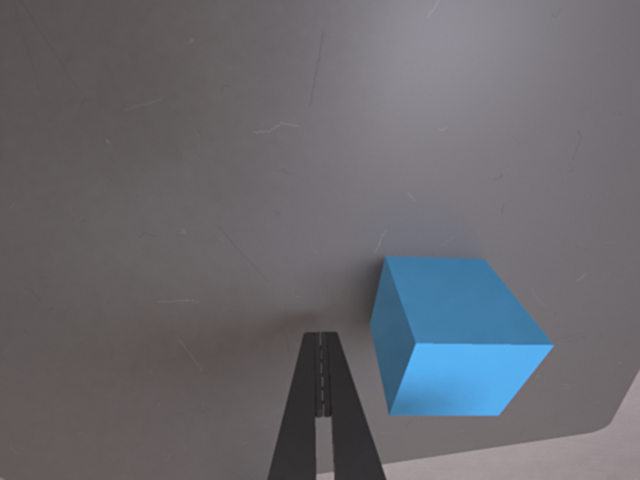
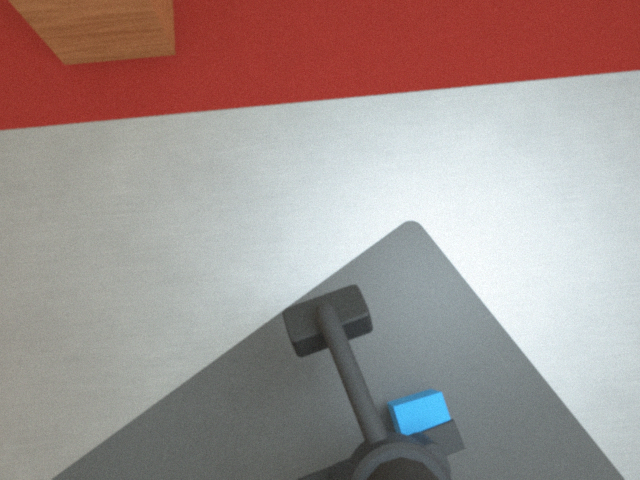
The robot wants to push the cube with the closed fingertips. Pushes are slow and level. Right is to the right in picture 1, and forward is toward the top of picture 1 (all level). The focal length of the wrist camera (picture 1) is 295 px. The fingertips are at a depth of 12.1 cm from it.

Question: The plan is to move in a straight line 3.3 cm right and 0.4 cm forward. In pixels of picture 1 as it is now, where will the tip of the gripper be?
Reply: (401, 325)

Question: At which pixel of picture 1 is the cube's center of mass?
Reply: (439, 332)

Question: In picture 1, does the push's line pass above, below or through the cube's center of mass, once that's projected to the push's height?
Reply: Through it

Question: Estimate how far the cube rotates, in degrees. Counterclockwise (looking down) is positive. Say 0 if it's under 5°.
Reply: 0

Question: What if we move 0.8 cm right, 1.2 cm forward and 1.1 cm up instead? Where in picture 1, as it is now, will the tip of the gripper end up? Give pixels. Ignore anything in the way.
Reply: (342, 336)

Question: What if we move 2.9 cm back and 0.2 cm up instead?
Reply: (320, 379)

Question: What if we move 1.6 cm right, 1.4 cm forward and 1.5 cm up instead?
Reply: (367, 341)

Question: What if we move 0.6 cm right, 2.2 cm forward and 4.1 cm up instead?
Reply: (348, 411)

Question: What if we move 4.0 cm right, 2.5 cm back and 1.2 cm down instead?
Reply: (401, 346)
